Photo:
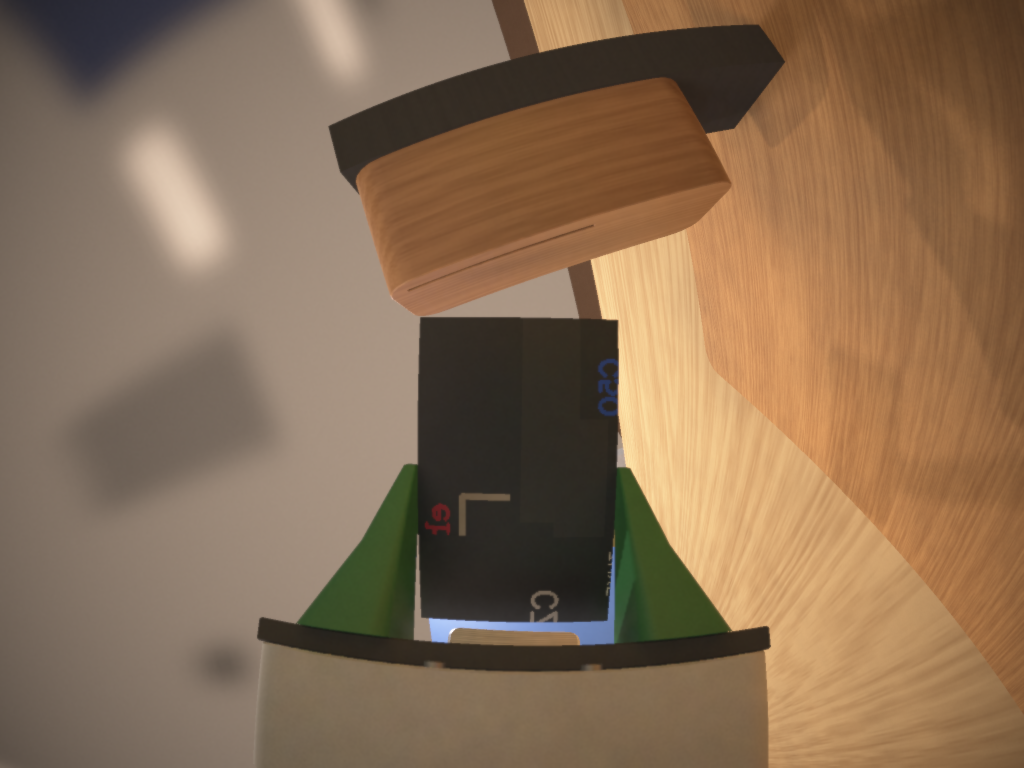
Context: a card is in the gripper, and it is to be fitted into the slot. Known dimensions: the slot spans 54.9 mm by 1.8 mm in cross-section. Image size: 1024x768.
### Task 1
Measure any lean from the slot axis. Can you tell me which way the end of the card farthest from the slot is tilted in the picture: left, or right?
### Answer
Left
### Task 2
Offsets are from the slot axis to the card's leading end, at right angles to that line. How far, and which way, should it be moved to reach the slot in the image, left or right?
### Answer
1.5 mm right
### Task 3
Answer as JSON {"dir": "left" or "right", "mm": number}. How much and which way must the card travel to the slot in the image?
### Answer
{"dir": "right", "mm": 1.5}
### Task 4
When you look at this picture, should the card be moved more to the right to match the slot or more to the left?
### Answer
right
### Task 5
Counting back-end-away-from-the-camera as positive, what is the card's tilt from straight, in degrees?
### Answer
-2 degrees
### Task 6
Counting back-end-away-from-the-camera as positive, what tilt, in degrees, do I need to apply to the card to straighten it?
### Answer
2 degrees
